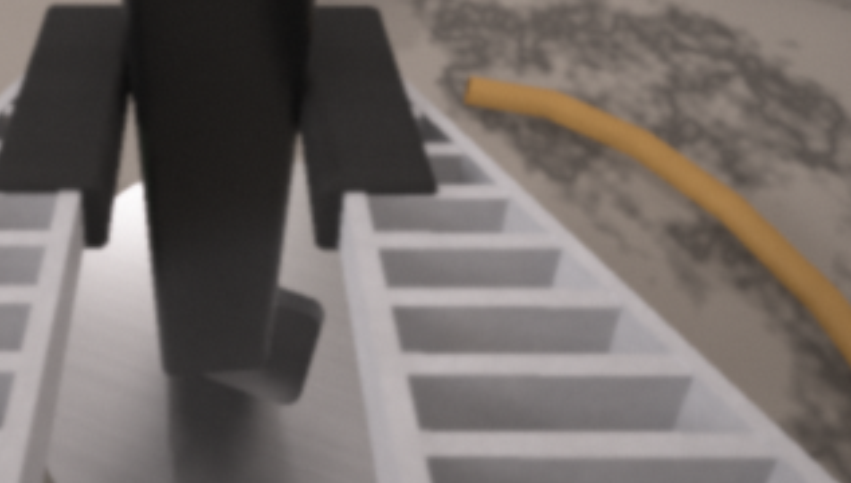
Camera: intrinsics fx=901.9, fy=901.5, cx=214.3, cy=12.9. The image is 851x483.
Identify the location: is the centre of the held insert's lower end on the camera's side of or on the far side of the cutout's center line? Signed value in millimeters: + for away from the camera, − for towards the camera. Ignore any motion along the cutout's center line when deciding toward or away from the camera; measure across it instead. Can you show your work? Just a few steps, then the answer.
Lower end at [211, 319], cutout at [259, 335]
Gap along the axis ≈ 9.7 mm
Pushed straight in, it lands at [211, 344]
Its miss has a component of 12.5 px towards the camera
Scale that way ≈ 6.25 px/mm
Offset = 12.5 / 6.25 = 2.0 mm
Answer: -2.0
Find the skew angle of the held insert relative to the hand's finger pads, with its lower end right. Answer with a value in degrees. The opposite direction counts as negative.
0
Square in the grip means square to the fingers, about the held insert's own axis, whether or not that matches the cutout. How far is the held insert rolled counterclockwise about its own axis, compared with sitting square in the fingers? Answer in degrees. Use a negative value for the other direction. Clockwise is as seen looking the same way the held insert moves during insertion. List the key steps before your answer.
Across its lower end, its midline runs from [158, 323] to [263, 315]
Square in the fingers, that would run from [158, 319] to [264, 319]
So it's rolled about 5° counterclockwise
Answer: +5
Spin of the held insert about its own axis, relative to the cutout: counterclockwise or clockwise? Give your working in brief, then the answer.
Across its lower end, its midline runs from [158, 323] to [263, 315]
Matched to the cutout, that would run from [162, 301] to [261, 337]
So it's rolled about 25° counterclockwise
Answer: counterclockwise
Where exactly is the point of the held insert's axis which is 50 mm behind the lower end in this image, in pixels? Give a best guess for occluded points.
[212, 131]
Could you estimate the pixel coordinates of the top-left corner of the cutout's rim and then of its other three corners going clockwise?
[225, 267], [329, 303], [296, 411], [185, 368]
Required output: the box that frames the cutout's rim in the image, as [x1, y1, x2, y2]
[185, 267, 329, 411]
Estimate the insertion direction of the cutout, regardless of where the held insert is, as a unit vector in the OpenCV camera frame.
[-0.01, 0.66, 0.75]
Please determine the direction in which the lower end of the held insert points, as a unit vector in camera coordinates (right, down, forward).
[-0.01, 0.66, 0.75]
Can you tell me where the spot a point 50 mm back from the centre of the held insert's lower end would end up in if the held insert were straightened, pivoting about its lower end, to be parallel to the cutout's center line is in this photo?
[212, 131]
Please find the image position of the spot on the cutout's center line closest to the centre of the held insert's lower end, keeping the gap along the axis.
[261, 310]
